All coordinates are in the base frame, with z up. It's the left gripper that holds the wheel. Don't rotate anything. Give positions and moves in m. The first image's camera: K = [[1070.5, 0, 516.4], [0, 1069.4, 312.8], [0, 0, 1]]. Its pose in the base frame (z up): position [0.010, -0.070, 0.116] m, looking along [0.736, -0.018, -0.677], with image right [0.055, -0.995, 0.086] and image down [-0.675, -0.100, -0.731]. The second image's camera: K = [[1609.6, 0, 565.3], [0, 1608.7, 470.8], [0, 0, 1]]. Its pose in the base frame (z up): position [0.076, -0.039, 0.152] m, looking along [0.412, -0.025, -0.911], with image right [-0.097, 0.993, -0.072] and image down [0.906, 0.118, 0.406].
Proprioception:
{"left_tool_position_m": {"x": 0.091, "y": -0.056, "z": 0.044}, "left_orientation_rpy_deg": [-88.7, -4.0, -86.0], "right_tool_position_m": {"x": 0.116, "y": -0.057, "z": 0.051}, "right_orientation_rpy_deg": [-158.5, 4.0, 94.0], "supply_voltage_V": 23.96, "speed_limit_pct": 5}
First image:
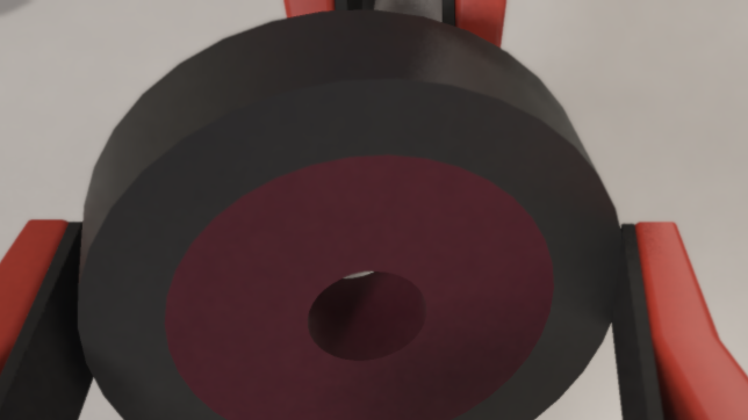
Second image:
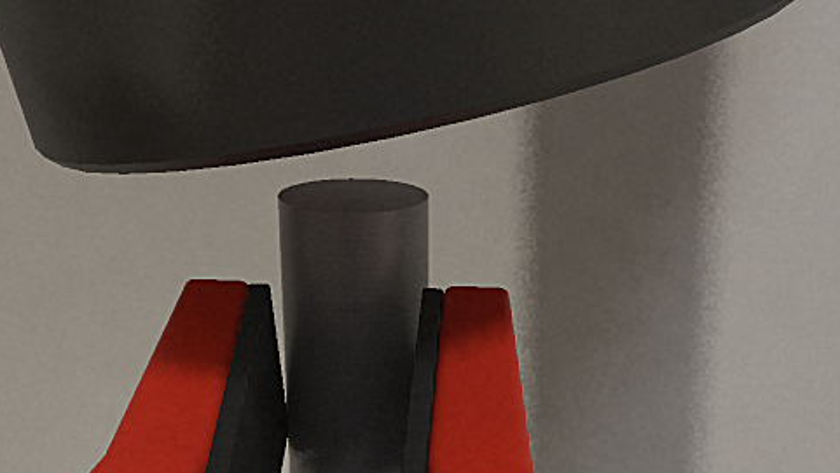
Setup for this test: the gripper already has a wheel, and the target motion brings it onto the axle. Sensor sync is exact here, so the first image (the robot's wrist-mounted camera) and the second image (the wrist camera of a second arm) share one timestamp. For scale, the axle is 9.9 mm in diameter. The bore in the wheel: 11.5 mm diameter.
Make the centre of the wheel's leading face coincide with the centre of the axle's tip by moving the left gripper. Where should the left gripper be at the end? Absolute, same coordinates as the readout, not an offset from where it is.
{"x": 0.100, "y": -0.060, "z": 0.049}
